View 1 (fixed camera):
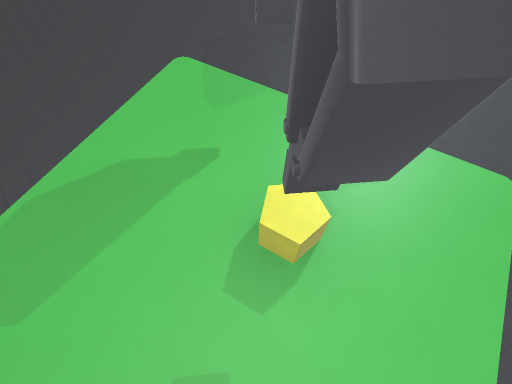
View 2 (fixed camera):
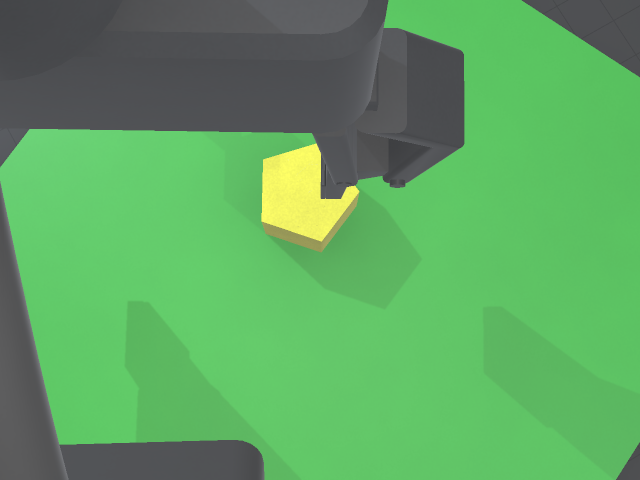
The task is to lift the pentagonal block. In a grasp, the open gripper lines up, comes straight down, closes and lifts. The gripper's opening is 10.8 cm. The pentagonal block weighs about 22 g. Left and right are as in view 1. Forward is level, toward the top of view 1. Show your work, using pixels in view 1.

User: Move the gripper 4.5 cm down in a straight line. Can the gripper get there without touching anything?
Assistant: Path of the gripper's tip: [288, 88] to [280, 146]
Height above the table: 6.3 cm to 1.9 cm
After 3.7 cm, a finger hits the pentagonal block at [316, 218].
Answer: No
